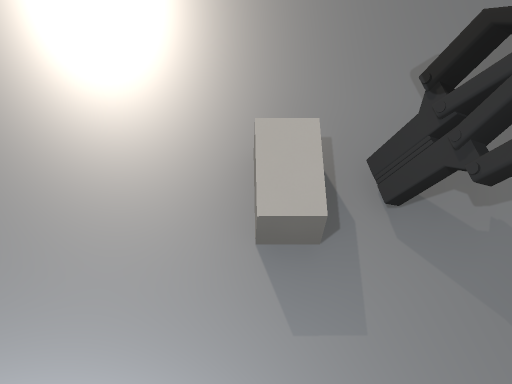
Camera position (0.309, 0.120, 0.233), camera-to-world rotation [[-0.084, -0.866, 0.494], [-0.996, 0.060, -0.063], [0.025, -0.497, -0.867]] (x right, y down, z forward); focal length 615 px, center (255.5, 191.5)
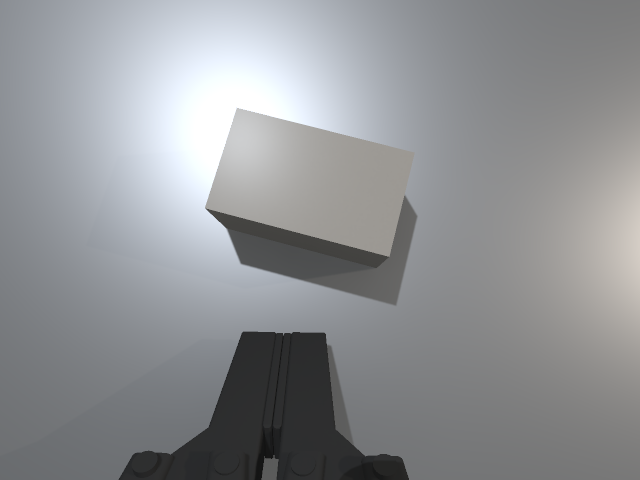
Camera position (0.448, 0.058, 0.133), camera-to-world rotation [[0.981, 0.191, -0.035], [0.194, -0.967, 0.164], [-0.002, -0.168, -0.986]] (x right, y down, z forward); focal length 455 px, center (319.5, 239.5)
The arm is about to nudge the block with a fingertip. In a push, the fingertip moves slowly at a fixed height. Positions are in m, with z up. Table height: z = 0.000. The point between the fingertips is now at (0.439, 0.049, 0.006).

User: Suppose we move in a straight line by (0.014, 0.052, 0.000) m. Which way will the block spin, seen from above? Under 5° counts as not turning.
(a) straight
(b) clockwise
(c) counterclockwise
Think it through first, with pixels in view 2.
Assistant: The push goes from (284, 347) to (367, 175).
In view 2, it goes mostly up.
The center of mass is at (311, 193). Projected to the push's height, it's at (312, 200).
The push's line passes right of the center of mass.
Pushing up, right of the center of mass, turns it counterclockwise.
Answer: c

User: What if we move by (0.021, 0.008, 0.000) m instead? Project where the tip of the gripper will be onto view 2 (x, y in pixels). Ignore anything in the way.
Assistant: (365, 332)

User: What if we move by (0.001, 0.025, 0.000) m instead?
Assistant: (306, 260)
